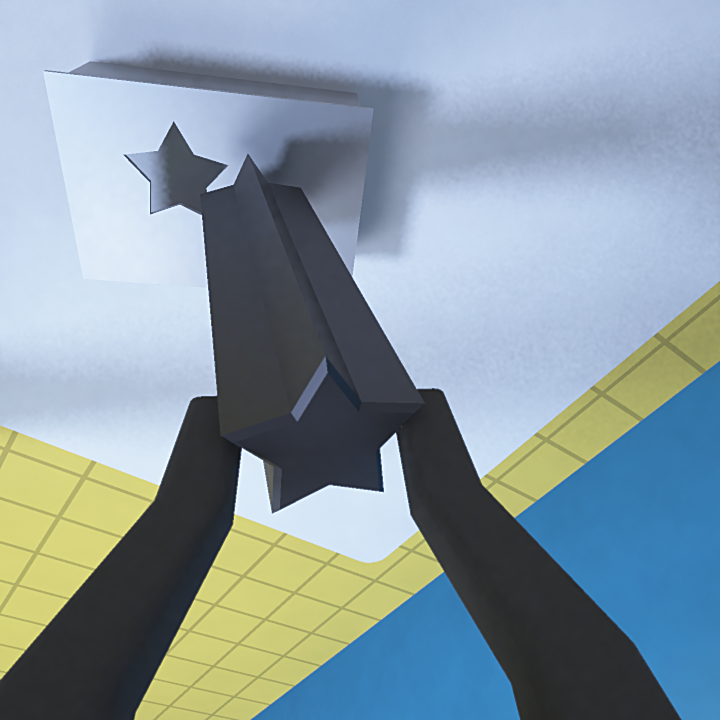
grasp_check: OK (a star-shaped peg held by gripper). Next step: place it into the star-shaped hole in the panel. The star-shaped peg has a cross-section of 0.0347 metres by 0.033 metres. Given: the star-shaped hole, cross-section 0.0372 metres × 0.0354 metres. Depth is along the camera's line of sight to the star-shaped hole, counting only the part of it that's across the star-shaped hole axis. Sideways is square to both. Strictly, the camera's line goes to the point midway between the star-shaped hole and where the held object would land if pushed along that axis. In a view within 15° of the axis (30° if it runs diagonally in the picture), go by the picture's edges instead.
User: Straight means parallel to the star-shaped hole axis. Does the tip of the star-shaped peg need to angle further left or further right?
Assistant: Further right
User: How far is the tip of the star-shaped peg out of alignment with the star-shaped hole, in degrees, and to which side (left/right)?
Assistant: 8 degrees, left
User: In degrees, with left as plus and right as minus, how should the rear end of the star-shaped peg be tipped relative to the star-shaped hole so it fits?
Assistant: +8°
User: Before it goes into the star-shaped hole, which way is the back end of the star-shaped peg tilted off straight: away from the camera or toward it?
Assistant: The back end is tilted 8° toward the camera.
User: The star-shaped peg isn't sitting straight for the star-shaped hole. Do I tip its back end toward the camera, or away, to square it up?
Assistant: Away
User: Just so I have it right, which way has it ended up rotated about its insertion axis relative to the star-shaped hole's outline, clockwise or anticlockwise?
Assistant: Anticlockwise
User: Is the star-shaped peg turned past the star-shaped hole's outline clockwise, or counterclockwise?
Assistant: counterclockwise
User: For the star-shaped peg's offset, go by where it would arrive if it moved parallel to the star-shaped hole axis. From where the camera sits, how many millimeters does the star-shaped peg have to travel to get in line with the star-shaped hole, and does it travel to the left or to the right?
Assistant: 27.4 mm, to the left
